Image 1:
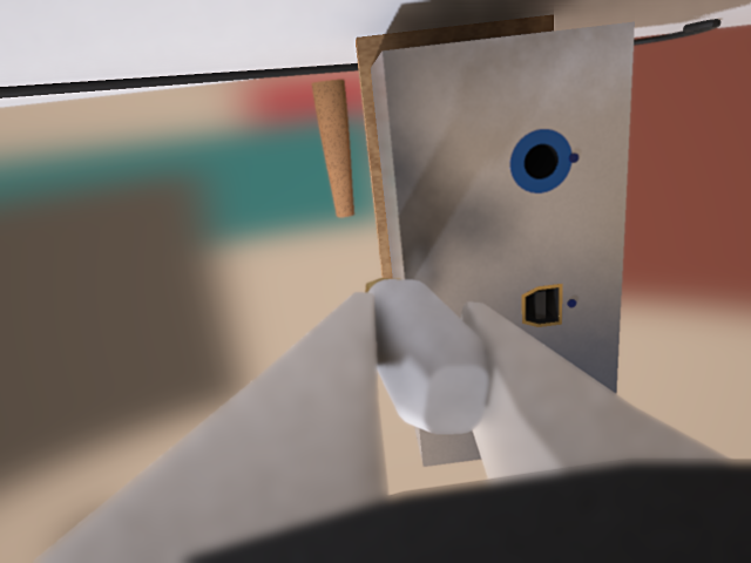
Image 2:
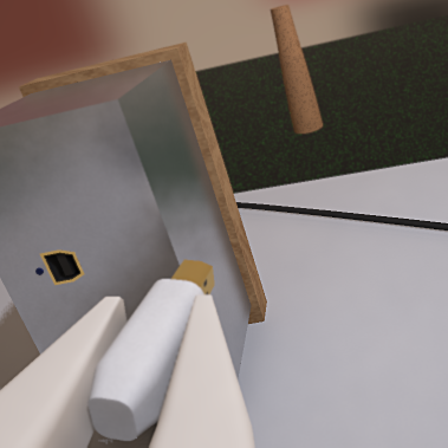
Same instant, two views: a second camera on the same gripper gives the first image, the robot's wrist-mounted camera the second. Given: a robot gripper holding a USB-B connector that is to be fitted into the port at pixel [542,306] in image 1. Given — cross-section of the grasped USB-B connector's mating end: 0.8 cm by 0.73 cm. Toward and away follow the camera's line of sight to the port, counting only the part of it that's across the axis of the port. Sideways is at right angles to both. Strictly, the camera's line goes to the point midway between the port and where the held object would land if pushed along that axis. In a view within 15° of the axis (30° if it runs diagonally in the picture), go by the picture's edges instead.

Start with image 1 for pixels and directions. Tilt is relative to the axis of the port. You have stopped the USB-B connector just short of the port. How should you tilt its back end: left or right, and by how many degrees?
Left, 9°
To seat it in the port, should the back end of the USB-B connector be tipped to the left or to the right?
left
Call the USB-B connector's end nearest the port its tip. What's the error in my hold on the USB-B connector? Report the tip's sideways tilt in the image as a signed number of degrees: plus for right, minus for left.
-9°
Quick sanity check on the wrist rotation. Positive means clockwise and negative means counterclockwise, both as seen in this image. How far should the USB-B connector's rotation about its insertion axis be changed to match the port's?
-12°
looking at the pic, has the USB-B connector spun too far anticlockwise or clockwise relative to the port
clockwise
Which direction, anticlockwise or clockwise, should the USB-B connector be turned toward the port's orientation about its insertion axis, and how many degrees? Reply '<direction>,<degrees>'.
anticlockwise,12
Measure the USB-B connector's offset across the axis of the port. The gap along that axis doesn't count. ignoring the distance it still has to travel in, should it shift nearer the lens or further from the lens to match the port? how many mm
further from the lens, 22 mm
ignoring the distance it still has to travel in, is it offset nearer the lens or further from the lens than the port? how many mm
nearer the lens, 22 mm
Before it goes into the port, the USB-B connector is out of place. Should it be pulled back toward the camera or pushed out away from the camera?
Pushed out
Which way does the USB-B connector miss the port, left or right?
left
